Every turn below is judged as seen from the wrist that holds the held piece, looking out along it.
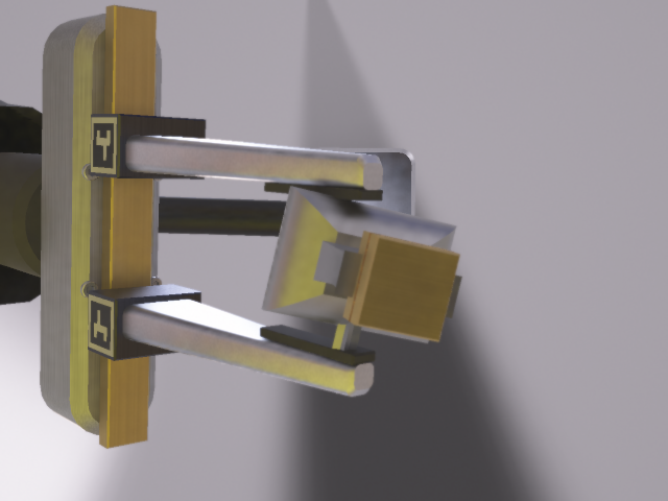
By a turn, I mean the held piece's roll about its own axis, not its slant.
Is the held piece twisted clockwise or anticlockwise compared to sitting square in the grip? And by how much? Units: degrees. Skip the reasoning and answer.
11 degrees anticlockwise
